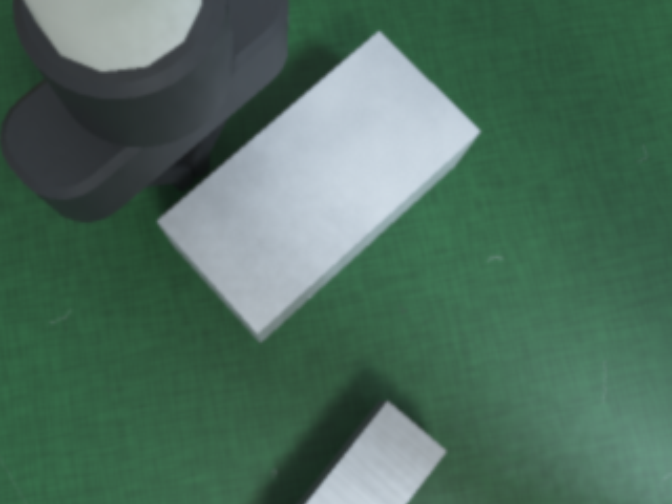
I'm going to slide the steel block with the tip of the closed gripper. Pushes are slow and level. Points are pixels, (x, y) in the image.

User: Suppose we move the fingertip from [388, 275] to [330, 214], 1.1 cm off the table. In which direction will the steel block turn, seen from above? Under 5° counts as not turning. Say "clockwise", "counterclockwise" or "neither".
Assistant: neither
